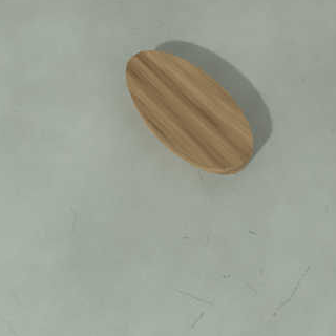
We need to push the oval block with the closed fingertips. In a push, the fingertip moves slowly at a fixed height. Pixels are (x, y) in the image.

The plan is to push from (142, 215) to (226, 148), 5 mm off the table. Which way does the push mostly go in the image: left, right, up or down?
right

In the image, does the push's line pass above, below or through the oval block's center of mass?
Below it

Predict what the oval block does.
It slides, and turns counterclockwise by about 35° (seen from above).
